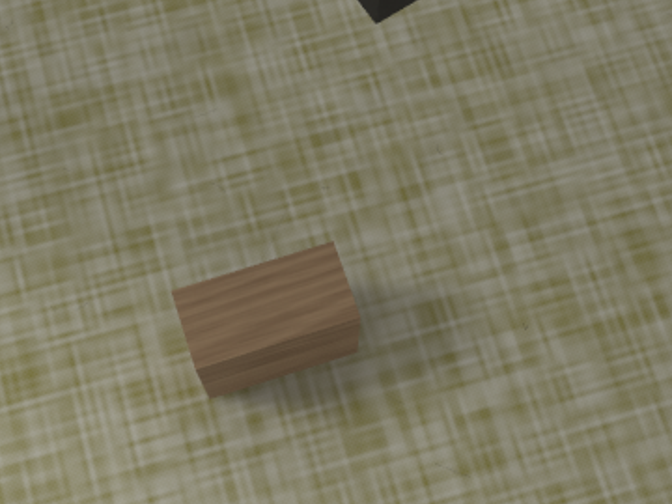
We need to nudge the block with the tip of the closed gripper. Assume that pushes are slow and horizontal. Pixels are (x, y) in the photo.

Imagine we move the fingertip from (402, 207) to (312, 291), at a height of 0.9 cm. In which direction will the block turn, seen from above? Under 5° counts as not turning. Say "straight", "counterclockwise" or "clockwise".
straight
